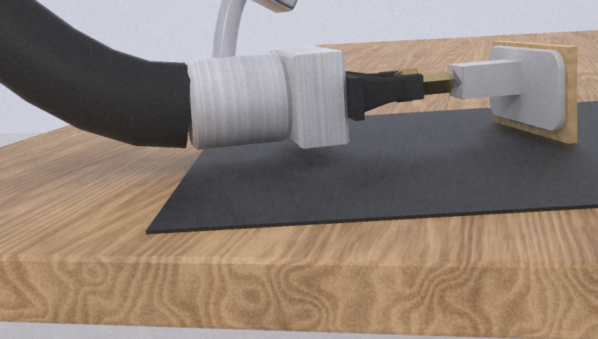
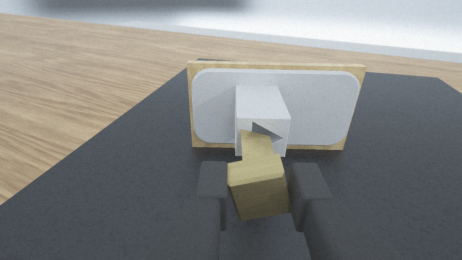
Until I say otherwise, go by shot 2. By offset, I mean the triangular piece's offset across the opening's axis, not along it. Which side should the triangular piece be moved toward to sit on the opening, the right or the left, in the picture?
right
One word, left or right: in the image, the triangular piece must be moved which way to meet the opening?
right
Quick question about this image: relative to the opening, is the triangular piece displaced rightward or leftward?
It's displaced leftward.
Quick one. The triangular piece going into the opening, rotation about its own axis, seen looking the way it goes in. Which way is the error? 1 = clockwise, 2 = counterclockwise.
2
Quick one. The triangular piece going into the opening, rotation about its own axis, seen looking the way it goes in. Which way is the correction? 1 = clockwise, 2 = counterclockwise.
1
